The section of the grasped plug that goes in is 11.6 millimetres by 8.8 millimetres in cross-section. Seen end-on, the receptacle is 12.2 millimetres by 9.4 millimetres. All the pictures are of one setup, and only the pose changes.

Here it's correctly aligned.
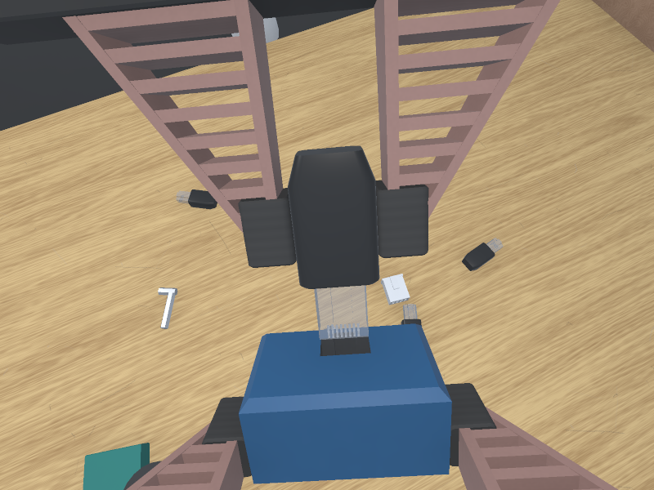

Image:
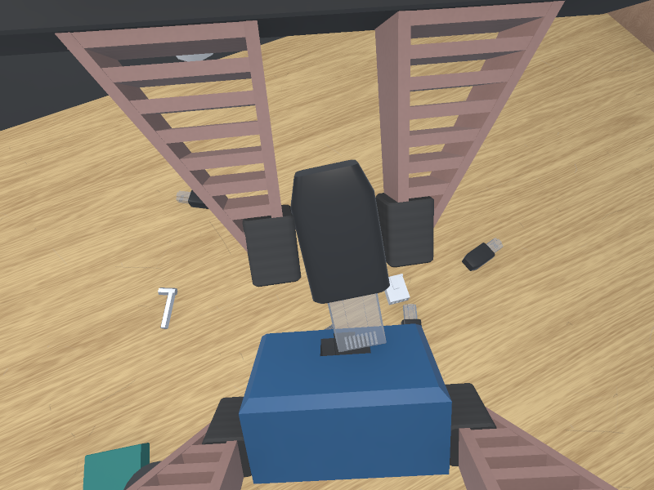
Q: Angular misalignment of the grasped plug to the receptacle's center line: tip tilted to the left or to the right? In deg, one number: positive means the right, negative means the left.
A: 6.7

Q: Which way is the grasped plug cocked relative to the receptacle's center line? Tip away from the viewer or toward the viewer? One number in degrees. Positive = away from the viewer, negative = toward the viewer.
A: -1.2

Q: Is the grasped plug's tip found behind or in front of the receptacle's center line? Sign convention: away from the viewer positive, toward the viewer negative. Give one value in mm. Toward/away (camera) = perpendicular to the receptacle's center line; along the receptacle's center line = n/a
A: 0.4

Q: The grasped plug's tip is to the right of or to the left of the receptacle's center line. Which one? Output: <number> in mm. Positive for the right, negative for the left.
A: 4.1

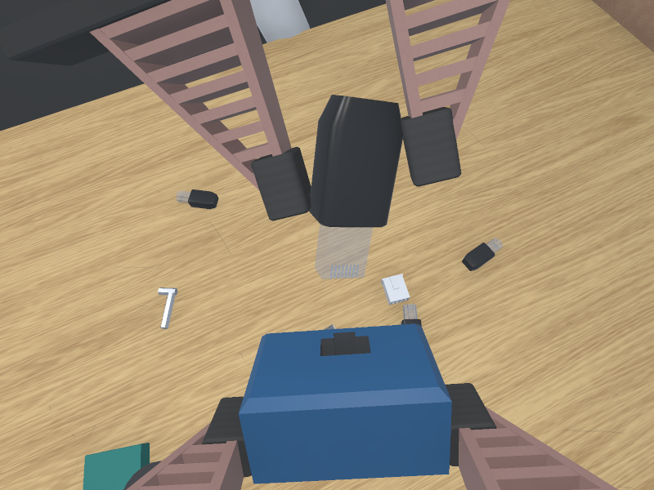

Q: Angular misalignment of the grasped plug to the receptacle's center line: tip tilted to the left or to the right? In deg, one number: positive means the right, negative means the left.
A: -11.8

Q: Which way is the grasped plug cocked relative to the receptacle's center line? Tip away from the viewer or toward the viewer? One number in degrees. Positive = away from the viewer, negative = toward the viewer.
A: 0.9

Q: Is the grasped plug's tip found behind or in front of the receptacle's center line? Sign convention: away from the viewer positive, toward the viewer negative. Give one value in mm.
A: 11.6

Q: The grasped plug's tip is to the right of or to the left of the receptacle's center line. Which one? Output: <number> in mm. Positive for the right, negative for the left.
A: 0.0

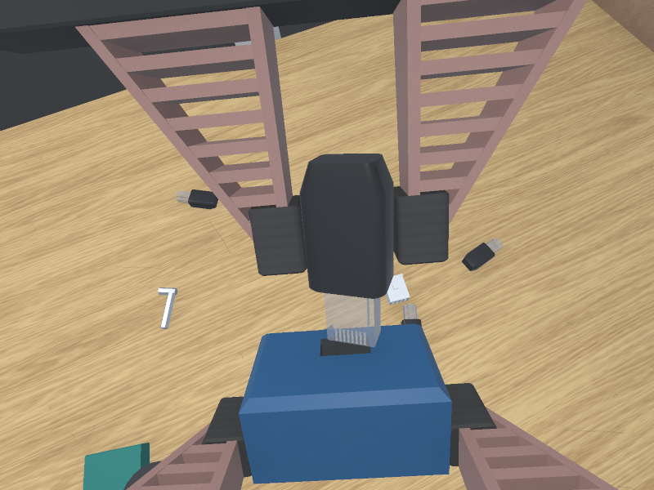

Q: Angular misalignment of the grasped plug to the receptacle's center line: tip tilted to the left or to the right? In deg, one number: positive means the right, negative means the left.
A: -1.0

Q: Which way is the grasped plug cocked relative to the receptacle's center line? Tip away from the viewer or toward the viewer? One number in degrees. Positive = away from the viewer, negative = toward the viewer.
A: 2.9

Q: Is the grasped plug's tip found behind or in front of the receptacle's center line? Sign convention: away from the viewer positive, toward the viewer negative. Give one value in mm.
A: -0.2

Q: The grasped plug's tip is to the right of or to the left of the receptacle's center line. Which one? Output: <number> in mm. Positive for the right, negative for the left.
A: 2.5

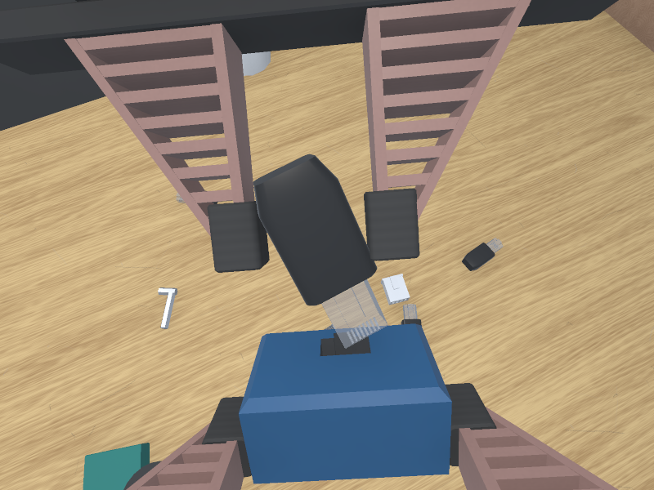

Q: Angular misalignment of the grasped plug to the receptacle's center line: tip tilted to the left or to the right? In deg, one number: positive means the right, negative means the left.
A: 19.2

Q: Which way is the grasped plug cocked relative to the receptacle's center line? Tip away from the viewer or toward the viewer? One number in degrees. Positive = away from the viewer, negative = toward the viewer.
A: 2.1

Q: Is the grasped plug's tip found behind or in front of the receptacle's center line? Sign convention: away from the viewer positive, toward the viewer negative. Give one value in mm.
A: 0.2

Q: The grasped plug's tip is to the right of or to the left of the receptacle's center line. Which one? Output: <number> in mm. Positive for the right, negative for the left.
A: 4.6

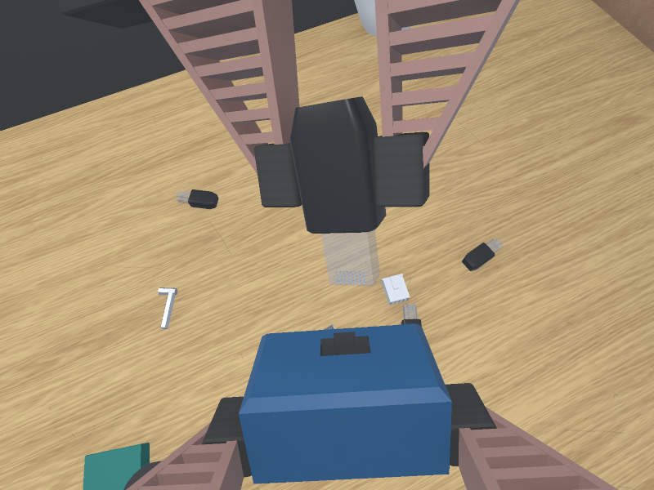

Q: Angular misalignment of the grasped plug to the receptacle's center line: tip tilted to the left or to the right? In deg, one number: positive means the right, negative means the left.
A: 4.1

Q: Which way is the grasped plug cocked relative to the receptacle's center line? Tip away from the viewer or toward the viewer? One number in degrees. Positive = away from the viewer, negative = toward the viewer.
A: 0.0

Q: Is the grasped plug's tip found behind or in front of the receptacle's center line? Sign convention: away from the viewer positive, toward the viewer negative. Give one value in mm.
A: 8.8

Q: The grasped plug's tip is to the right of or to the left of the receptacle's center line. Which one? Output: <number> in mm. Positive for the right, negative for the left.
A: 3.8

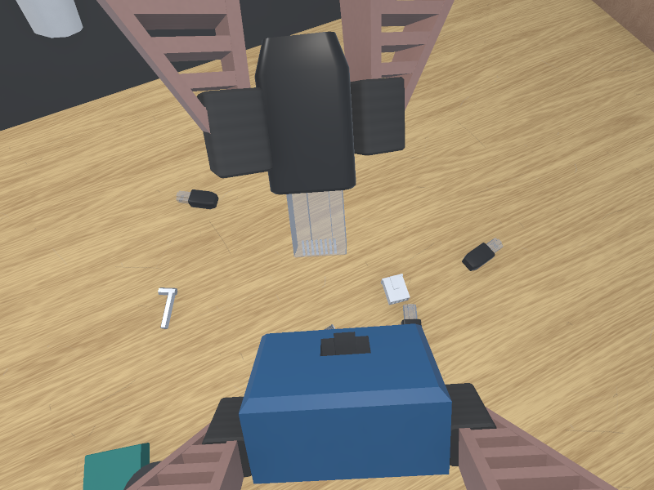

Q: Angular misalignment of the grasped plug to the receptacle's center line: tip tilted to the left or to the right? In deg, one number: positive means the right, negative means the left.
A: 0.0

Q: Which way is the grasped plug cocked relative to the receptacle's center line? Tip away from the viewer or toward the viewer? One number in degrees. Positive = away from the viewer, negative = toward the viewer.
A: 0.0

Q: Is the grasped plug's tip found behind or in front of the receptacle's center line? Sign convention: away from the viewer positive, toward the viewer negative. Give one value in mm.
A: 1.6

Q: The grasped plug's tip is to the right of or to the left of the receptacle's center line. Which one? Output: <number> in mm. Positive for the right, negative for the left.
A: -3.6

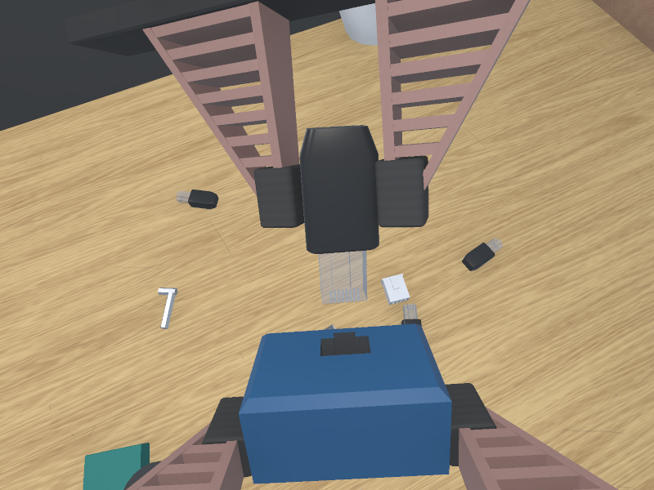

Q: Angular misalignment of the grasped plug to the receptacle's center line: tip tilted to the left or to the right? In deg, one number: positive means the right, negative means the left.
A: -1.9

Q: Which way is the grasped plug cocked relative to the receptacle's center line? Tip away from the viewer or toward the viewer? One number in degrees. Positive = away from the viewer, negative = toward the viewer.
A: -1.0

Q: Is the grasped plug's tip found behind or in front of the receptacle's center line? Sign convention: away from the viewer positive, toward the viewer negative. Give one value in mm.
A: 10.0

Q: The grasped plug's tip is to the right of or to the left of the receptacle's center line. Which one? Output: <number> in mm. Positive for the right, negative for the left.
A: 0.6
